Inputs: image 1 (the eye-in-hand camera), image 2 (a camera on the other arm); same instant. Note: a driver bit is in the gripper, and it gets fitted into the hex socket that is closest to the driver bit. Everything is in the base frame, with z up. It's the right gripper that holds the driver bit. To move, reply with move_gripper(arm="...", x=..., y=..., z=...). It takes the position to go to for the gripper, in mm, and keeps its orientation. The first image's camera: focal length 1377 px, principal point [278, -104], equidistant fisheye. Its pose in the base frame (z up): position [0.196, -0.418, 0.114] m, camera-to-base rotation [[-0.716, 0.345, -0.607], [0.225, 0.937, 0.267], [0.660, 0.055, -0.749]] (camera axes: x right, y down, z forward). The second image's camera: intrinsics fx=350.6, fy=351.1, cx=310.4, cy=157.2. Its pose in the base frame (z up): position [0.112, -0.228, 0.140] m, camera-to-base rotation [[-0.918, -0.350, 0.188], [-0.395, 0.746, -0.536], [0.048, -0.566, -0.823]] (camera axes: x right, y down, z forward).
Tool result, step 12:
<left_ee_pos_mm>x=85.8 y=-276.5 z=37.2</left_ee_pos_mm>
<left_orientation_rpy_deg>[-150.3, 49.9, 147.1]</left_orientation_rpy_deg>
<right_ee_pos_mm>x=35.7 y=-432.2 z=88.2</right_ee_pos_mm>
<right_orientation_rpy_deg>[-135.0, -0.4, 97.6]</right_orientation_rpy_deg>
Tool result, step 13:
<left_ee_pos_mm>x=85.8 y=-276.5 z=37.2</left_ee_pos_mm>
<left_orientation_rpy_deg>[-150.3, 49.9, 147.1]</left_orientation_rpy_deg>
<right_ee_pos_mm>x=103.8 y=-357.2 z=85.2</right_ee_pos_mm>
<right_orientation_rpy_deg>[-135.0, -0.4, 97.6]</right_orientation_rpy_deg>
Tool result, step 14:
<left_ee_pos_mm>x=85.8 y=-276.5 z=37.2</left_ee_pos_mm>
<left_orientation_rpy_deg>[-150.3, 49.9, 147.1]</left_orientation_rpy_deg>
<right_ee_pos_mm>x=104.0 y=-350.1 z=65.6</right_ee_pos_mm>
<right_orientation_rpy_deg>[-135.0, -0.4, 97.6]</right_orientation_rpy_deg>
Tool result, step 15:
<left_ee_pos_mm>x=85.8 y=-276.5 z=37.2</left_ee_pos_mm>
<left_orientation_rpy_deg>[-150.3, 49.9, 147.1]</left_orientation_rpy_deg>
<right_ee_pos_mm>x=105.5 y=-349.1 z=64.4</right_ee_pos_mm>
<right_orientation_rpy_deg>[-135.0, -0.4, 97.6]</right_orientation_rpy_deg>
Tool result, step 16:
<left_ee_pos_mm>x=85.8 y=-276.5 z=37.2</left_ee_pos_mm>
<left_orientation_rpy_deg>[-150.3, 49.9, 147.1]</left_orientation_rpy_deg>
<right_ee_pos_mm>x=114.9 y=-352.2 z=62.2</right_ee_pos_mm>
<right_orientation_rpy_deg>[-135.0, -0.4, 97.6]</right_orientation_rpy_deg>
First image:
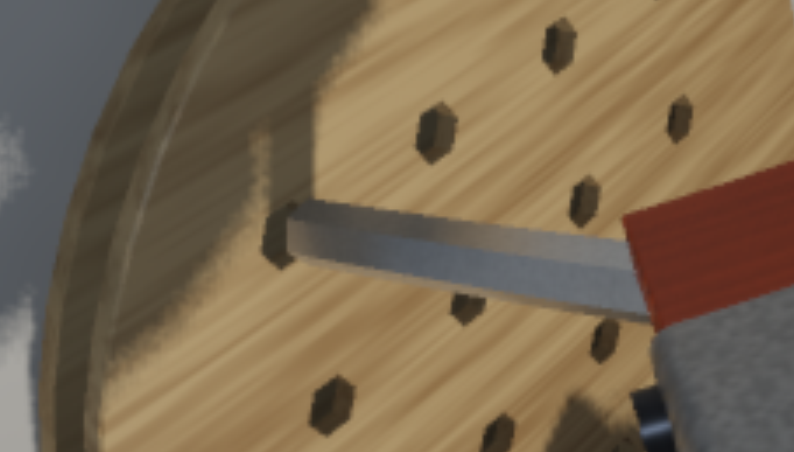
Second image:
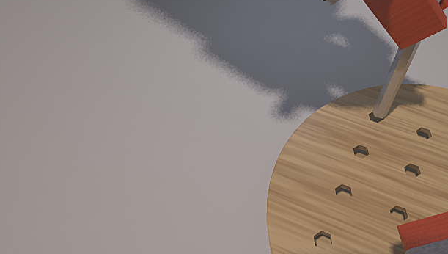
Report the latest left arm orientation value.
[-150.3, 49.9, 147.1]
